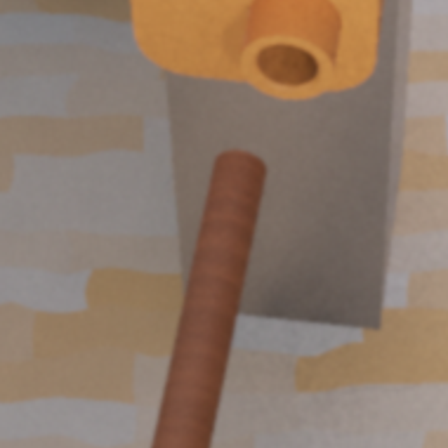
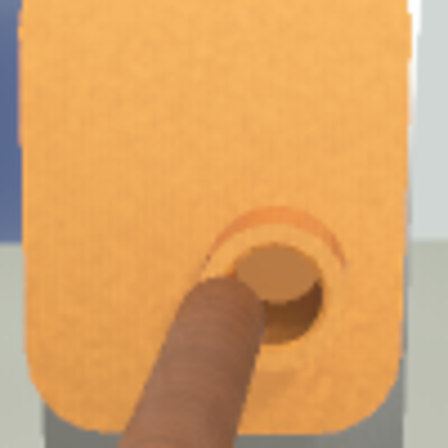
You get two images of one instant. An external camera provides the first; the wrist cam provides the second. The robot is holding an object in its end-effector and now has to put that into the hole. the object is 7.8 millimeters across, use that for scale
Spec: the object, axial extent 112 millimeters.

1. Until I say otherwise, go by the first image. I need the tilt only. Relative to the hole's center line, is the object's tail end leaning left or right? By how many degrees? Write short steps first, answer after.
Tip at (240, 167)
30 mm back along its center line: (204, 336)
If it were straight, that would be at (210, 336)
The difference has a component of 6.1 px left
At about 7.25 px/mm, that's 6.1 / 7.25 = 0.8 mm
Its tail end leans asin(0.8 / 30) = 2° that way, so its tip points right
Final answer: left, 2°
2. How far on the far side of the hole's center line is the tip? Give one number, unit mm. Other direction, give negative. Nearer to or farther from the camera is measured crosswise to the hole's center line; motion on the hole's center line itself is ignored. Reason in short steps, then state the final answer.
Tip at (240, 167), hole at (287, 68)
Gap along the axis ≈ 21.6 mm
Pushed straight in, it lands at (260, 54)
Its miss has a component of 8.2 px toward the camera
Scale that way ≈ 4.36 px/mm
Offset = 8.2 / 4.36 = 1.9 mm
Final answer: -1.9
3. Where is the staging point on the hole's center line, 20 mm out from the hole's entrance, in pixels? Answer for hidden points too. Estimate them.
(269, 171)
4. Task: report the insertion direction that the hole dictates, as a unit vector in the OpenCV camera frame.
[0.09, -0.86, 0.50]
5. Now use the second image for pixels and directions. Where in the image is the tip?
(221, 320)
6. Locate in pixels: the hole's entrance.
(272, 298)
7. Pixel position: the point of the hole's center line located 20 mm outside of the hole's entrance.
(267, 343)
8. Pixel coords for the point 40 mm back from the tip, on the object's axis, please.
(181, 433)
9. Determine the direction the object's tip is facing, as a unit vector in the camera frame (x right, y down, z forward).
[0.16, -0.35, 0.92]
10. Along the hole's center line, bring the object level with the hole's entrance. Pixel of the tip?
(231, 273)
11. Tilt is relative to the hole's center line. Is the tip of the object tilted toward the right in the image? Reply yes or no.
yes
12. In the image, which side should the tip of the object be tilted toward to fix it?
Left
